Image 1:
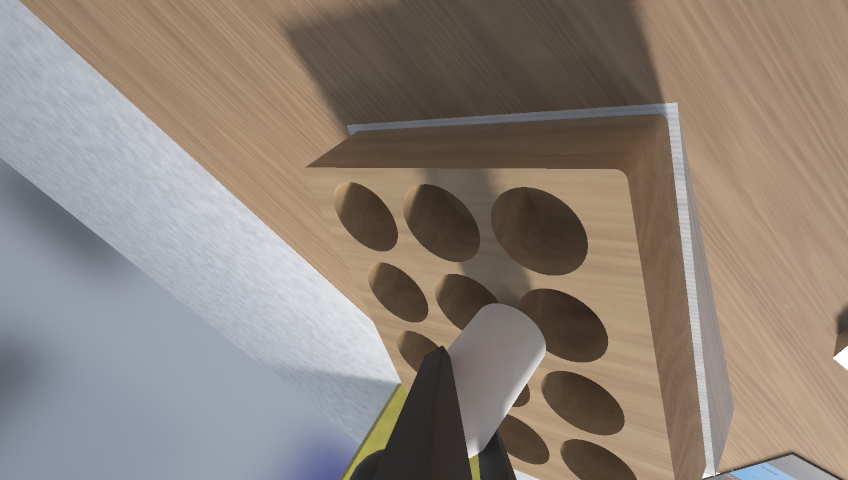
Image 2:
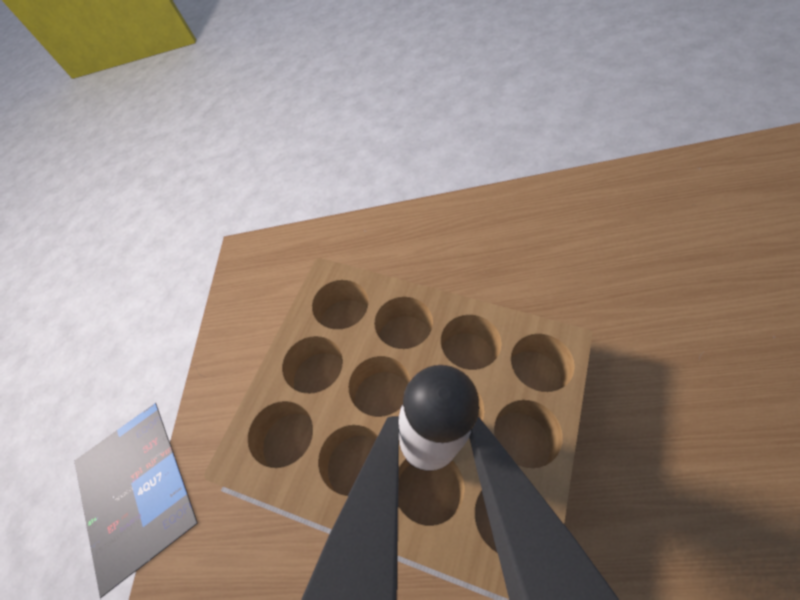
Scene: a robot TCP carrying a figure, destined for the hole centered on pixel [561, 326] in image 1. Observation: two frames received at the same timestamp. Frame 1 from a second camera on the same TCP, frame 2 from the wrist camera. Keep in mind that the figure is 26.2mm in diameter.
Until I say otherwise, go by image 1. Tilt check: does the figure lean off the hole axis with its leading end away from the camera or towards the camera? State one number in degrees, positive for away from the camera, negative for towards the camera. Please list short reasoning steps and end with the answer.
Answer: Leading end at [510, 334]
30 mm back along its center line: [465, 395]
If it were straight, that would be at [463, 398]
The difference has a component of 3.2 px towards the camera
At about 1.55 px/mm, that's 3.2 / 1.55 = 2.1 mm
Its back end leans asin(2.1 / 30) = 4° that way, so its leading end points away from the camera
Final answer: 4
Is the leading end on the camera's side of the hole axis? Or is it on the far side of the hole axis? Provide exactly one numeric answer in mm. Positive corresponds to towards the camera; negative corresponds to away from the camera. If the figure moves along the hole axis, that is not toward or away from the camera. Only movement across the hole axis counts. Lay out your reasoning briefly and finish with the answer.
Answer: Leading end at [510, 334], hole at [561, 326]
Gap along the axis ≈ 2.8 mm
Pushed straight in, it lands at [514, 328]
Its miss has a component of 28.3 px away from the camera
Scale that way ≈ 1.85 px/mm
Offset = 28.3 / 1.85 = 15.3 mm
Final answer: -15.3
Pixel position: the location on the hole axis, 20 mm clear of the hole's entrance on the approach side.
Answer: [532, 370]
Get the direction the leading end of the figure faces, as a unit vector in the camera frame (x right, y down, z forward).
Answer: [0.56, -0.52, 0.65]
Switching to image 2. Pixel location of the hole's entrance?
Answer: [428, 486]
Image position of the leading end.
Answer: [429, 438]
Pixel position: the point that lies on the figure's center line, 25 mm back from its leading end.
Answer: [432, 428]
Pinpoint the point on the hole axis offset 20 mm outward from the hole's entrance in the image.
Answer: [429, 480]
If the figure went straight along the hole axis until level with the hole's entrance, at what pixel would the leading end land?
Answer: [429, 440]
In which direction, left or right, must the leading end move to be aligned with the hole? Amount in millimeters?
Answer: 0.7 mm left
